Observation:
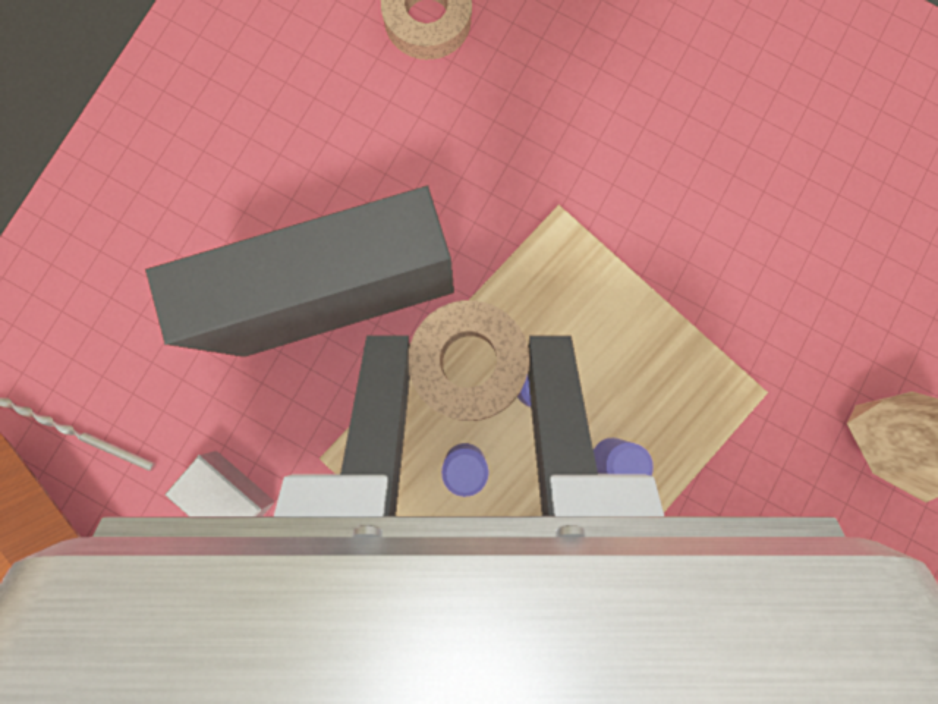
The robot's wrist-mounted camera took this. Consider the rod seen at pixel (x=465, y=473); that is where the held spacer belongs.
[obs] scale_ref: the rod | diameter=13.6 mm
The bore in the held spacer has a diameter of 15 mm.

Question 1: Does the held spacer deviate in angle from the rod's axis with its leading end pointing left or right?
Right
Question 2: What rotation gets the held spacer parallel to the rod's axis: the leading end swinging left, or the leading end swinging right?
Left
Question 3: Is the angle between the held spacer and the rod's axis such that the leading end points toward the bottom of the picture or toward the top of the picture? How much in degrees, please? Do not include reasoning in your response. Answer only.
Down, 5°
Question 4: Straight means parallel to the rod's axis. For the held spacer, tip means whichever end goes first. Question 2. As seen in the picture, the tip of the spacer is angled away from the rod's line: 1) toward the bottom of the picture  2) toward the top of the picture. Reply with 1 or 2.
1
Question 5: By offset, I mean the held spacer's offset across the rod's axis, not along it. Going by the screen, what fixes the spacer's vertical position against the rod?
Bring it lower
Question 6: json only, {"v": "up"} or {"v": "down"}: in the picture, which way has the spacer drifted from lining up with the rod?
{"v": "up"}
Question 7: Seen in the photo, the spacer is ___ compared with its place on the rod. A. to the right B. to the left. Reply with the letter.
A
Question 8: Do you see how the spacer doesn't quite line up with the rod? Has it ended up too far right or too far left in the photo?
It's ended up too far right.
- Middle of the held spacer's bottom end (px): [470, 363]
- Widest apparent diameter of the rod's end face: 38 px
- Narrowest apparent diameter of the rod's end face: 37 px
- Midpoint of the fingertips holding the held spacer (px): [469, 346]
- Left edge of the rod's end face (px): [446, 473]
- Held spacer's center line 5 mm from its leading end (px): [468, 360]
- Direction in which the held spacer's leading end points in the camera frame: [0.08, 0.18, 0.98]
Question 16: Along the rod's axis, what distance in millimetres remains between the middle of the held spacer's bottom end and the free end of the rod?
Hard to tell from nearly end-on: probably 1 to 16 mm. A look from the side would help.
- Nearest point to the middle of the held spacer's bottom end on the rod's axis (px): [465, 478]
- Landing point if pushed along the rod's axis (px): [469, 364]
